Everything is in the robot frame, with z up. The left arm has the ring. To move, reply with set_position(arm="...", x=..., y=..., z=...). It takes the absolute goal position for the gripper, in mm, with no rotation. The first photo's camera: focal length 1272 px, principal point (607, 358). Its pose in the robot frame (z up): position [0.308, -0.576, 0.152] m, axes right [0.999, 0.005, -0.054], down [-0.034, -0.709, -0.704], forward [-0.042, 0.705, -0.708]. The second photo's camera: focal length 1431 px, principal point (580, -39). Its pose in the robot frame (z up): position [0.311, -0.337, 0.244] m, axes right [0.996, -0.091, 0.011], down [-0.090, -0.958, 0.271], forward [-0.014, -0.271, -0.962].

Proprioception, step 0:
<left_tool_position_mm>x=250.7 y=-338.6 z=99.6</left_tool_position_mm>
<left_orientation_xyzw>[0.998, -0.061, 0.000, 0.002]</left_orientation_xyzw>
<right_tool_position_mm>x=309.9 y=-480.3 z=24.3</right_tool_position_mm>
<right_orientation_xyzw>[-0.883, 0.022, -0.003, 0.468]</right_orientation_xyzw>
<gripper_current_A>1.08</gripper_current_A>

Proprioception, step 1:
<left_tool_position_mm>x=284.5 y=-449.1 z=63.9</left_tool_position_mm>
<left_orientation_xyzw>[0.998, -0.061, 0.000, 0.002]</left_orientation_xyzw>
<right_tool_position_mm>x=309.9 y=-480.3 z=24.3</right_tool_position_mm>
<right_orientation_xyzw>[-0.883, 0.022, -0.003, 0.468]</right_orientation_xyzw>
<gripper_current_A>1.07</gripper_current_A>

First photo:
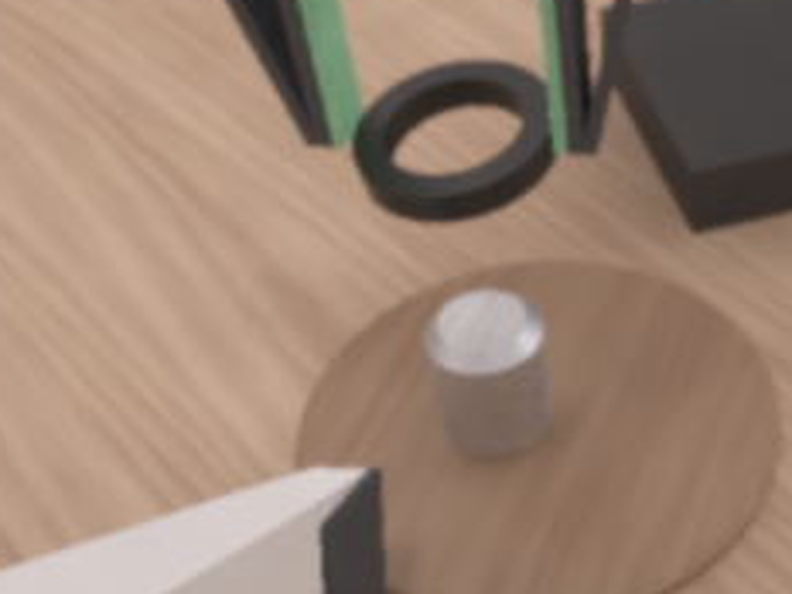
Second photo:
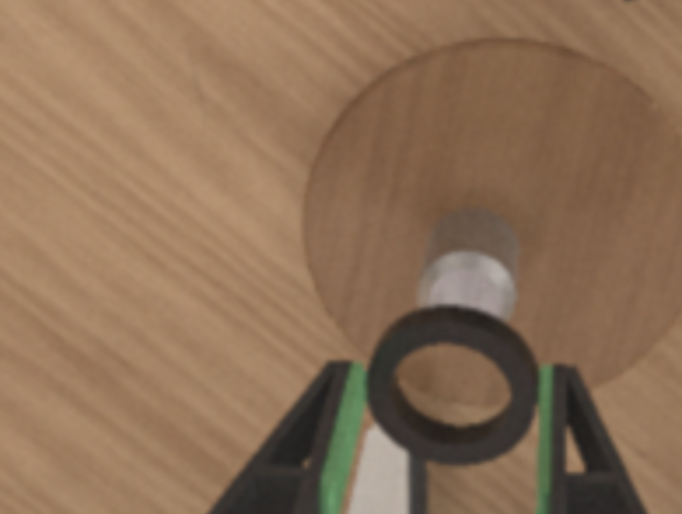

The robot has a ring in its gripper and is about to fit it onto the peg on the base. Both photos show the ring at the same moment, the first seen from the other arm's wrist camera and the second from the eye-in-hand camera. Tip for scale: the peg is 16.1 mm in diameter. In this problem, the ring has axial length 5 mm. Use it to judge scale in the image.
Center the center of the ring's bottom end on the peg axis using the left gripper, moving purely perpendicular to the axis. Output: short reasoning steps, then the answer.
Now at x=284.5 y=-449.1 z=63.9
Move by x=-0.6 y=-2.5 z=0.0
x: 284.5 - 0.6 = 283.9
y: -449.1 - 2.5 = -451.6
z: 63.9 + 0.0 = 63.9
So: set_position(arm="left", x=283.9, y=-451.6, z=63.9)
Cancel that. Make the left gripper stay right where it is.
set_position(arm="left", x=284.5, y=-449.1, z=63.9)
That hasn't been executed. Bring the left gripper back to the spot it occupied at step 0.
set_position(arm="left", x=250.7, y=-338.6, z=99.6)
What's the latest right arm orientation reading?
[-0.883, 0.022, -0.003, 0.468]
